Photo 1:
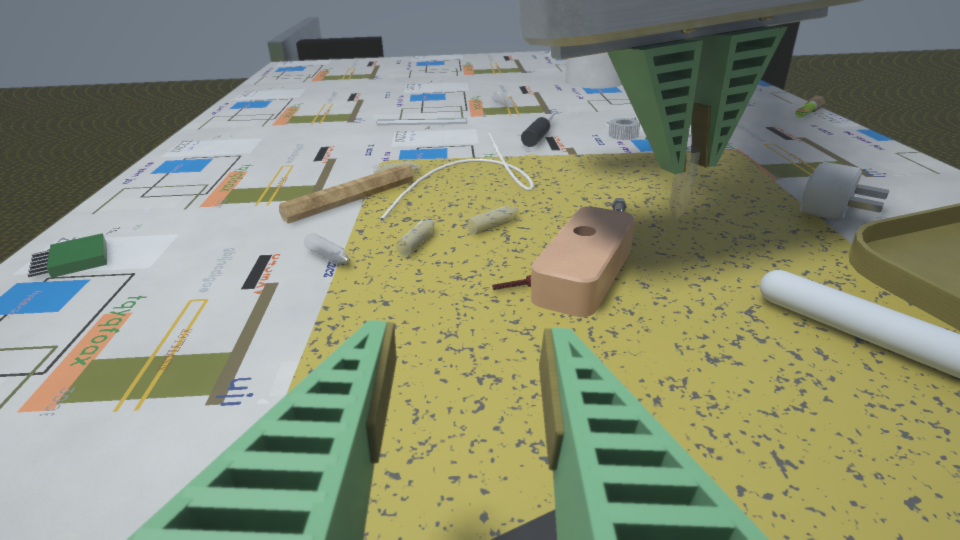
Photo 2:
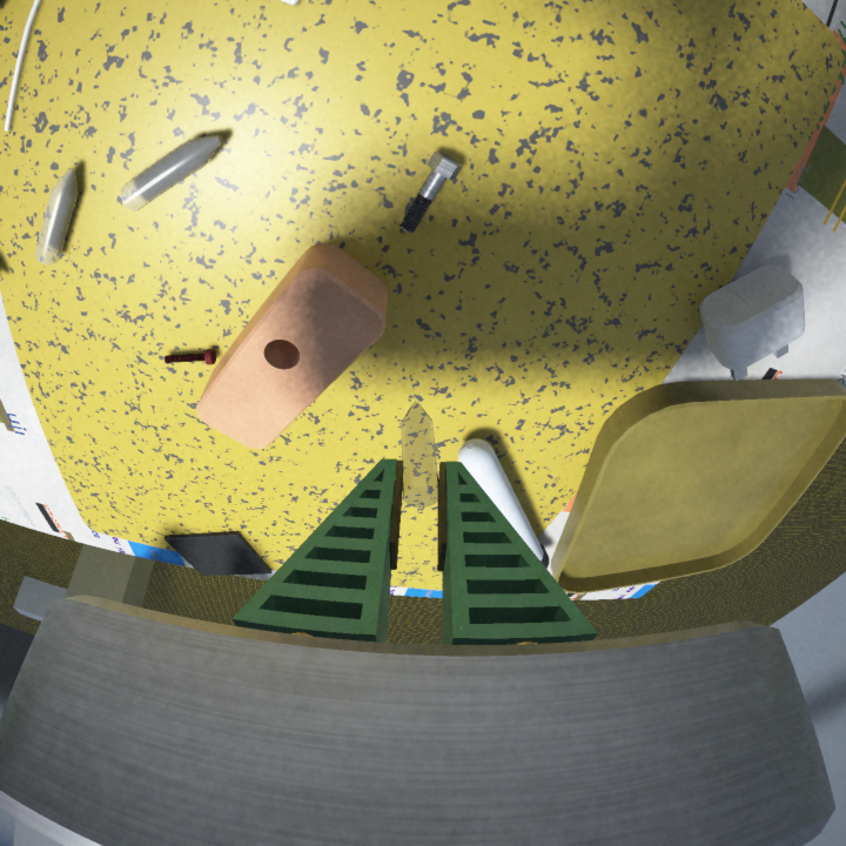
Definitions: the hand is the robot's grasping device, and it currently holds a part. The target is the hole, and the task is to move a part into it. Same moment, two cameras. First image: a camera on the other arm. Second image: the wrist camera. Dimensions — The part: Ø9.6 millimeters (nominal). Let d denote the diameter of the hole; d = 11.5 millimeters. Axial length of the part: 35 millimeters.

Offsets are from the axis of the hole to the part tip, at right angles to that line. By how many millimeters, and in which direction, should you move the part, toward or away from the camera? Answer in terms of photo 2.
7 mm toward the camera
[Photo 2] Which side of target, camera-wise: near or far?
Far.
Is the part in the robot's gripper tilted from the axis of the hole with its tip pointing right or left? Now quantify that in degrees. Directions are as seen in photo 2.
Left, 0.9 deg
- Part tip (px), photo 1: x=676, y=218
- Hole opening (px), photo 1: x=584, y=231
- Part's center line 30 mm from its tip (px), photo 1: x=687, y=159
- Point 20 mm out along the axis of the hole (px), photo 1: x=587, y=194
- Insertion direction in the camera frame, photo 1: [0.03, 0.86, 0.51]
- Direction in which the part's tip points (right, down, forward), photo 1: [0.01, 0.85, 0.52]
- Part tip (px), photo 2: x=415, y=404
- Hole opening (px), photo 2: x=281, y=354
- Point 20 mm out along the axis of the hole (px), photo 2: x=268, y=397
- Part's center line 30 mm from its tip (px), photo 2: x=420, y=482
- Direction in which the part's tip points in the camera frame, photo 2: [-0.05, -0.71, 0.71]
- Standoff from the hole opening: 7 mm
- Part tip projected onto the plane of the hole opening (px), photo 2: x=415, y=389
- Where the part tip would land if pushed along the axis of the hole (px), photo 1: x=674, y=231
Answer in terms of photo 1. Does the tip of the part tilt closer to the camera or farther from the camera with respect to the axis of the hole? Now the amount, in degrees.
Farther, 0.4 deg
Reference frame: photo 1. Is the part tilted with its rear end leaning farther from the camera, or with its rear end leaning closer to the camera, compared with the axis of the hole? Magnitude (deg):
Closer, 0.4 deg
